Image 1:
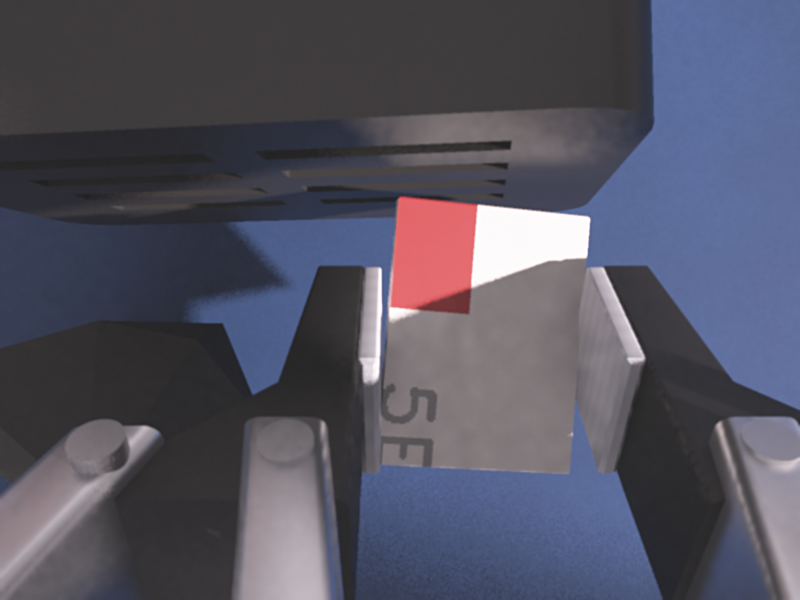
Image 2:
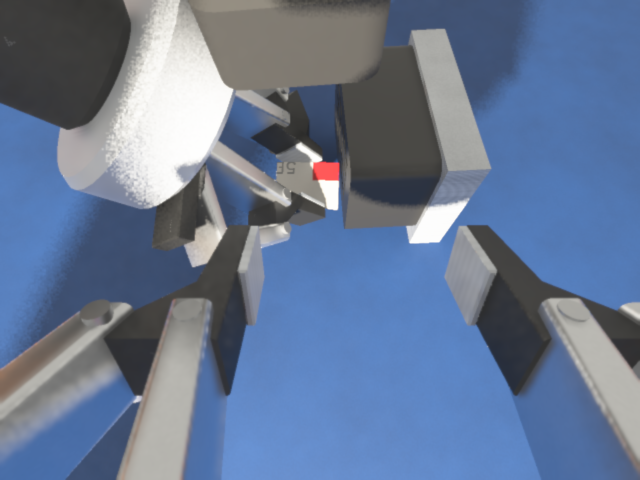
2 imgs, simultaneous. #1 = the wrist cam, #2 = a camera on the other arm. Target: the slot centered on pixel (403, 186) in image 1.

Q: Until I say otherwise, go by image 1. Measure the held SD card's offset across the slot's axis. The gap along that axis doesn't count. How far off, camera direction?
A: 2.0 mm too close to the camera.
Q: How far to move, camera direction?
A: 2.0 mm away from the camera.
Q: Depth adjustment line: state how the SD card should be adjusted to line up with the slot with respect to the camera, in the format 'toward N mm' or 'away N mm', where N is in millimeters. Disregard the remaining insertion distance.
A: away 2.0 mm
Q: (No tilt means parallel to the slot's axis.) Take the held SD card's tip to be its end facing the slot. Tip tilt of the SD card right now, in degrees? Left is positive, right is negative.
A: -5°
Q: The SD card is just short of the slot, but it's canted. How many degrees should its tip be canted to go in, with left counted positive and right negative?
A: +5°
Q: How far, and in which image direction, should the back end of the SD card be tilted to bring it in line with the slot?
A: 5° to the right
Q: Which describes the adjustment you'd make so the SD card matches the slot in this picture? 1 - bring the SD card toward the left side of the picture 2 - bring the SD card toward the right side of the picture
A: 1
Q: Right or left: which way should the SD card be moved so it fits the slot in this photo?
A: left
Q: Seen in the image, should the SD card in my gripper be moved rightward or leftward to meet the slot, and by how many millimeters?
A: Leftward, 11.3 mm
